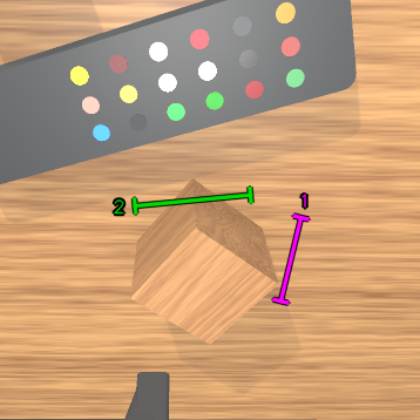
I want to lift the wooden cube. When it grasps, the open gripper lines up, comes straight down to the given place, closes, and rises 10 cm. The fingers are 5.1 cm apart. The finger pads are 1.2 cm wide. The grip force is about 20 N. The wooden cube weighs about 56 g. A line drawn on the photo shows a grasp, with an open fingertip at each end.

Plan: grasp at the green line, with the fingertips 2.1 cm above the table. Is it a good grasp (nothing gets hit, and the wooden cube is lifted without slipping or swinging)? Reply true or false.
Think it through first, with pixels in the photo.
Open fingertips: (135, 205) and (250, 194)
Way in: clear.
The fingers overlap it by 2.5 cm from their tips.
They meet a corner or a slope.
That's too steep for friction to hold.
Answer: false
